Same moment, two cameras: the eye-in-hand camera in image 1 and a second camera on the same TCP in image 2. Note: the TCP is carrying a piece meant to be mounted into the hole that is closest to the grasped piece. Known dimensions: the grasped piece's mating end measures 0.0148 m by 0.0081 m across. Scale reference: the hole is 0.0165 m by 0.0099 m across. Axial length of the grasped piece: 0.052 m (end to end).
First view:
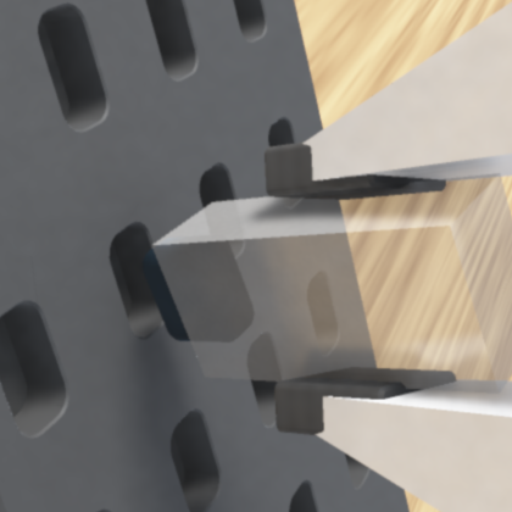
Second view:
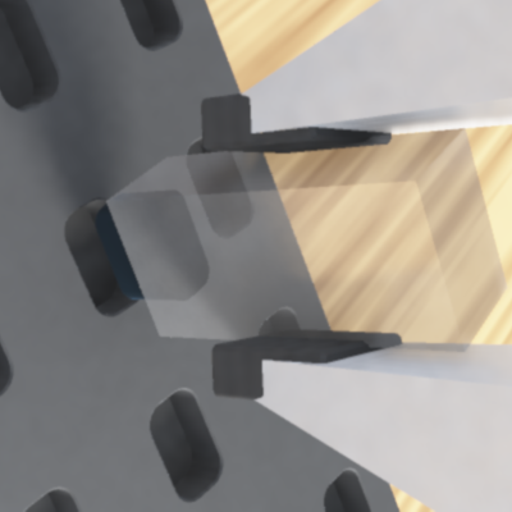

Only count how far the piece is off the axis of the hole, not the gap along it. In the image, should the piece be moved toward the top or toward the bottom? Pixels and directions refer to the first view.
Top
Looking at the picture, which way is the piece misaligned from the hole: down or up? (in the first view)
Down
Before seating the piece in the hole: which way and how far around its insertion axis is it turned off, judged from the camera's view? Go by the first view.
counterclockwise 2°
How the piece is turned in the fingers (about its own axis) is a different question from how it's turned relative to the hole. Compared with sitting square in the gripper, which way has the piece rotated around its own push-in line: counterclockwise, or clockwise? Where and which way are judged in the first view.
It has rotated counterclockwise, by 26 degrees.
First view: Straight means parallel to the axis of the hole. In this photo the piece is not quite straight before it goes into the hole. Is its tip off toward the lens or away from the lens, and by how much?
Away from the lens, 10°
